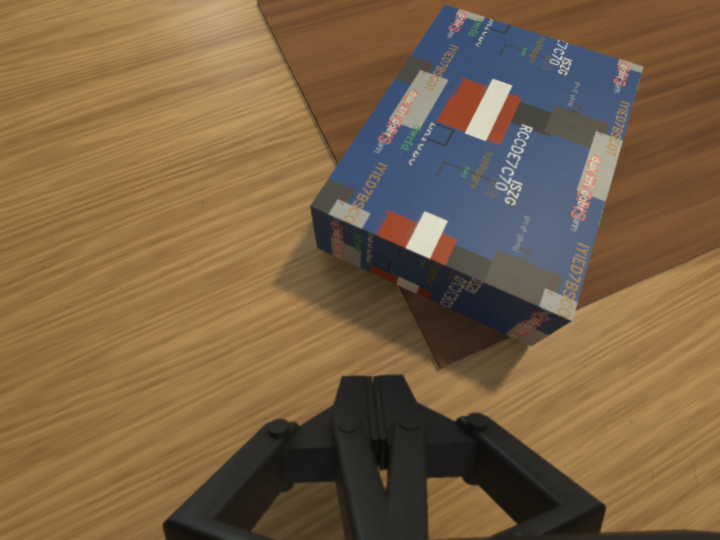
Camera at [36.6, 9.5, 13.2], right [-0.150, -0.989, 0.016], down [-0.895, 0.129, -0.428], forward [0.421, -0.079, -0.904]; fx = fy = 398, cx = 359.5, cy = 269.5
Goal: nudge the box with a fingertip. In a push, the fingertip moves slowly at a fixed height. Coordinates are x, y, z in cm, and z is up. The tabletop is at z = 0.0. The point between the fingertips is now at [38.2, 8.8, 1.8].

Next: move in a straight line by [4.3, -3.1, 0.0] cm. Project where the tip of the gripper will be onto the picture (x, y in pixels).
[443, 242]

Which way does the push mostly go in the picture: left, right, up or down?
up

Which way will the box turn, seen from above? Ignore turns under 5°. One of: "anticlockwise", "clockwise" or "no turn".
no turn
